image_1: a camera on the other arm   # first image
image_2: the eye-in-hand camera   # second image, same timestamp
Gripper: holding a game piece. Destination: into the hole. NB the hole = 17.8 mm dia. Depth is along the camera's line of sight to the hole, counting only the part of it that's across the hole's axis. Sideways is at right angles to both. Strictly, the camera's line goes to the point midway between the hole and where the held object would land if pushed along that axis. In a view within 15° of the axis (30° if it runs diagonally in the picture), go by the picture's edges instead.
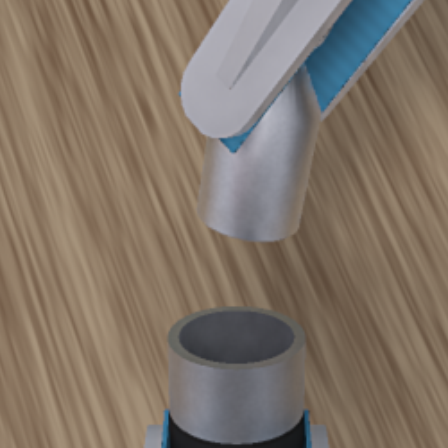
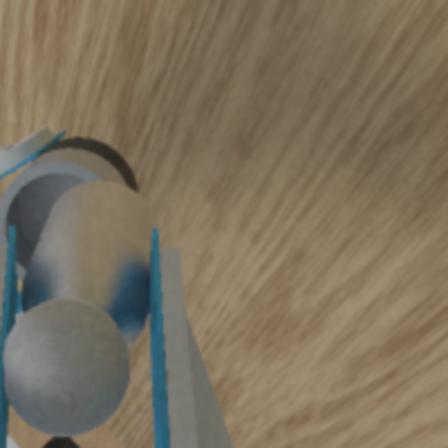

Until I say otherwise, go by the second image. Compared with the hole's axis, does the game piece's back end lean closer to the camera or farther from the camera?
farther
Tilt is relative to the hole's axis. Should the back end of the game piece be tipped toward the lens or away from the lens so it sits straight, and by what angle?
Toward the lens, 9.9°
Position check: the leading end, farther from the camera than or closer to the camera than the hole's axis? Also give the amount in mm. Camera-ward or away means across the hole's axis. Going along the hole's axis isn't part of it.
7.5 mm closer
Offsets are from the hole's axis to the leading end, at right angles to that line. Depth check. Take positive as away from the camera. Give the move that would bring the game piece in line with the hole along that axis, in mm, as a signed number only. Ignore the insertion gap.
+7.5
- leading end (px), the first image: (247, 219)
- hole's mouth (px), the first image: (236, 335)
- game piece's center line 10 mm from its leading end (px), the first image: (257, 161)
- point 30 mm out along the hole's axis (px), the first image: (236, 146)
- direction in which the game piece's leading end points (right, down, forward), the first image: [-0.15, 0.91, 0.39]
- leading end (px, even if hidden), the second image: (103, 232)
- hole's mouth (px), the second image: (59, 228)
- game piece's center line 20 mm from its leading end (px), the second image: (83, 303)
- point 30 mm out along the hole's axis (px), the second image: (23, 287)
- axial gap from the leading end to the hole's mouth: 15.6 mm
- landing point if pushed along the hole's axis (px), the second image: (115, 207)
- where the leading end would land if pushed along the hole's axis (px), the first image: (247, 308)
